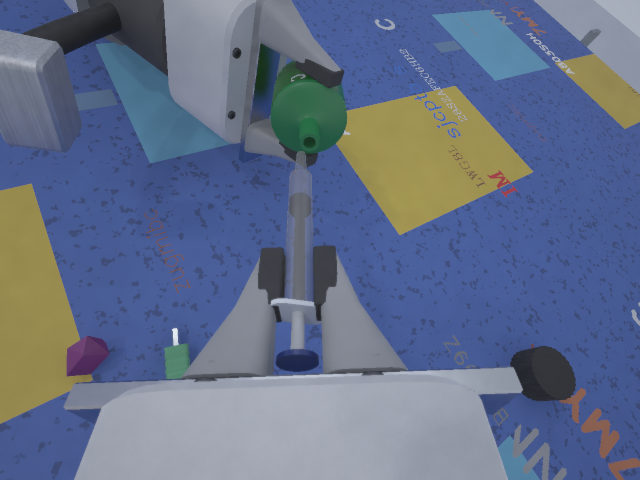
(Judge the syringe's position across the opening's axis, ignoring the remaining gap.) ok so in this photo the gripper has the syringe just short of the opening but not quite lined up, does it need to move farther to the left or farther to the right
farther to the right
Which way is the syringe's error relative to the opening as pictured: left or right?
Left
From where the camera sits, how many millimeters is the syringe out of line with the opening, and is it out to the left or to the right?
4.0 mm, to the left
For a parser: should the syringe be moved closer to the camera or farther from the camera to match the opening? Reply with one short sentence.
It should be moved closer to the camera.
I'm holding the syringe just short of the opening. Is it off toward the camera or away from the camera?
It's off away from the camera.
